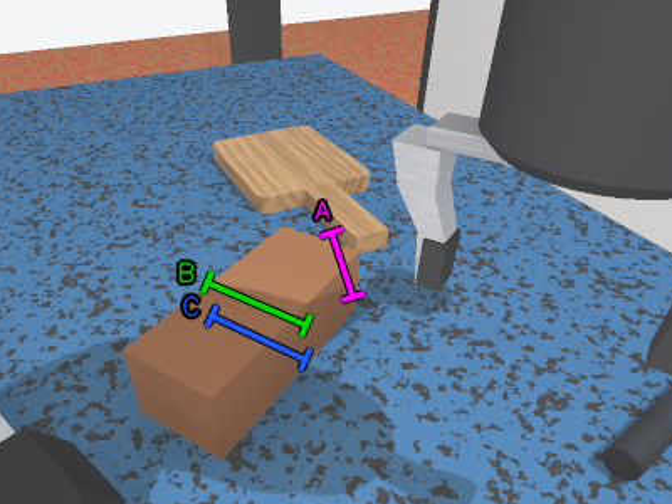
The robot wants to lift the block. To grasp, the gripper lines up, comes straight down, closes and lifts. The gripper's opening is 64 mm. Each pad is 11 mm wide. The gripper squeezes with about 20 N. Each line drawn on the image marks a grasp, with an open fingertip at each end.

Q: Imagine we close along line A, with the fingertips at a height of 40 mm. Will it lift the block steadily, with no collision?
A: No
